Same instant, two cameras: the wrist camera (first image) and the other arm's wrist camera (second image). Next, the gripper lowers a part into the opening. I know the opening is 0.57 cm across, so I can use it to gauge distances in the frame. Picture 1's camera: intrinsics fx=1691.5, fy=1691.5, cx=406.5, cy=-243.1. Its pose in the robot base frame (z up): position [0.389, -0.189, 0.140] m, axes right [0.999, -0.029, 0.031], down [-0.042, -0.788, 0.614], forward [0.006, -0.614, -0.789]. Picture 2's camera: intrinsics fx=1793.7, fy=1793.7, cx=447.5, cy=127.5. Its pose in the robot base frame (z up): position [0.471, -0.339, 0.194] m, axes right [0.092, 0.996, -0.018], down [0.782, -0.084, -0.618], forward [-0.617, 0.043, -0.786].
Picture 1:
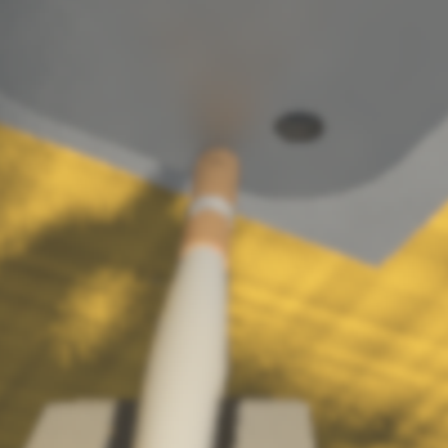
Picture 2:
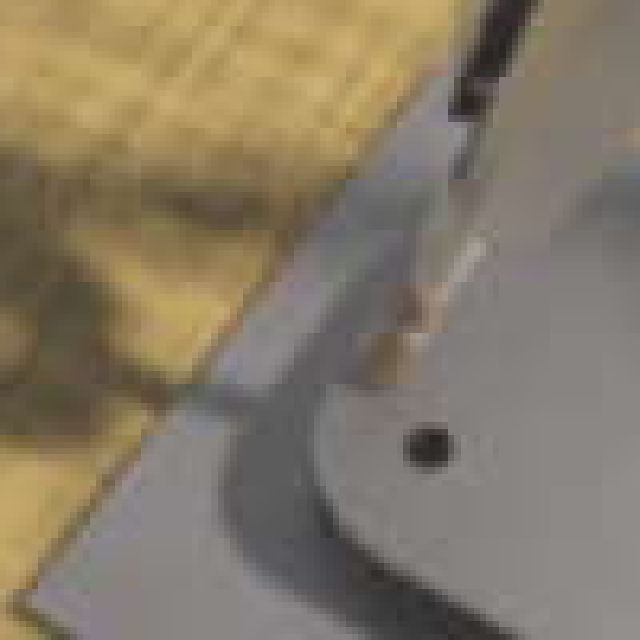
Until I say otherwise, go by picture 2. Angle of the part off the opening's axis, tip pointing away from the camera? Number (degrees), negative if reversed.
0
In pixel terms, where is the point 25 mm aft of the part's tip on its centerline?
[451, 244]
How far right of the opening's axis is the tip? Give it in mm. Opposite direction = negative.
-5
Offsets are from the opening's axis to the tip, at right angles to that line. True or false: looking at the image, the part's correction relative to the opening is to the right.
True
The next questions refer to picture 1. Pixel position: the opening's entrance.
[299, 127]
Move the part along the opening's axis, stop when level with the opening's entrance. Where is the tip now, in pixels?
[218, 157]
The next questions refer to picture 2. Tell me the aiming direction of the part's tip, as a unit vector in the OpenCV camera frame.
[-0.31, 0.61, 0.73]
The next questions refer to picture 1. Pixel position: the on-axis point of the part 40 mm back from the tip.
[179, 416]
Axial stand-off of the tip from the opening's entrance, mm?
1 mm
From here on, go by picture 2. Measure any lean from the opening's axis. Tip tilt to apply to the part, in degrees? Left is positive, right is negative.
-19°
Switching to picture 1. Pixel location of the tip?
[218, 167]
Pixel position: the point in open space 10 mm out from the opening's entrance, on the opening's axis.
[297, 202]
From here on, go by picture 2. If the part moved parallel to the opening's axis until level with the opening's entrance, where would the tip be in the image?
[382, 376]
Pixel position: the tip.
[382, 370]
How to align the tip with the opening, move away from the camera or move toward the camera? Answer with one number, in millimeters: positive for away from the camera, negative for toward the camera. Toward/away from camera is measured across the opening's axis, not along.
-9
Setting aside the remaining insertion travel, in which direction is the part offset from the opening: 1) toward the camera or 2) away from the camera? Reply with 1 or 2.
2
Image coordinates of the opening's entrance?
[428, 447]
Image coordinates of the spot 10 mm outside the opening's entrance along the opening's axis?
[426, 401]
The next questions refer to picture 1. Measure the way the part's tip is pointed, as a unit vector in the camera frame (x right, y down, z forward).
[-0.02, -0.32, 0.95]
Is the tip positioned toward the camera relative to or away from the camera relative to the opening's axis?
away
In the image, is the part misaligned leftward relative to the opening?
Yes
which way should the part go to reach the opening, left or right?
right
